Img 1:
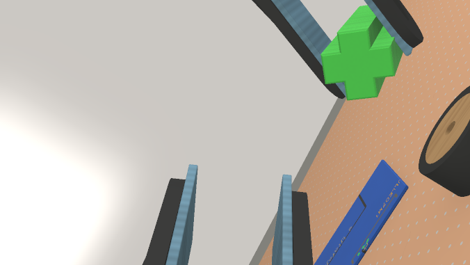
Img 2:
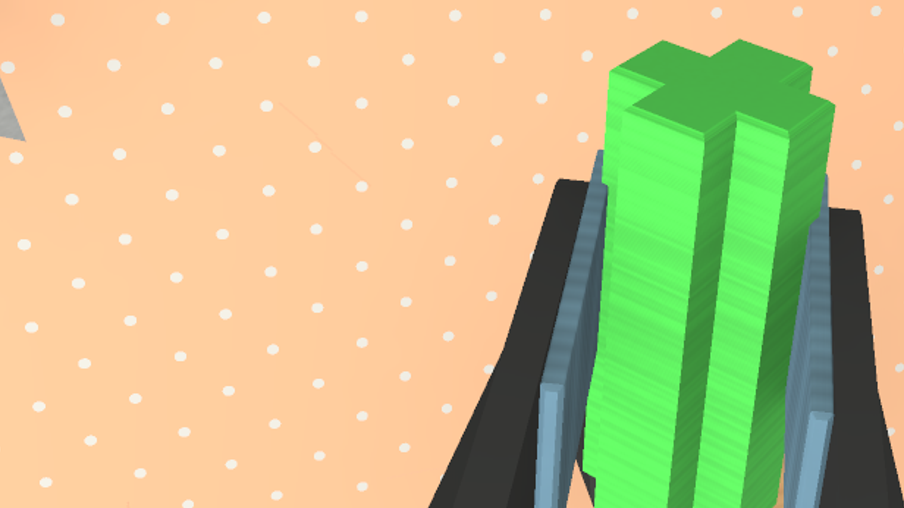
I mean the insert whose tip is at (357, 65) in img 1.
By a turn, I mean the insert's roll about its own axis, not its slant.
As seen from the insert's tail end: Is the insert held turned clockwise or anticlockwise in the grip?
Anticlockwise
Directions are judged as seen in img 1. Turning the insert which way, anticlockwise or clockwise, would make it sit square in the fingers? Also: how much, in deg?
Anticlockwise, 29.2°
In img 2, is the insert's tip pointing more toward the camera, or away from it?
Toward
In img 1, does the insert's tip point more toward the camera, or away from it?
Toward
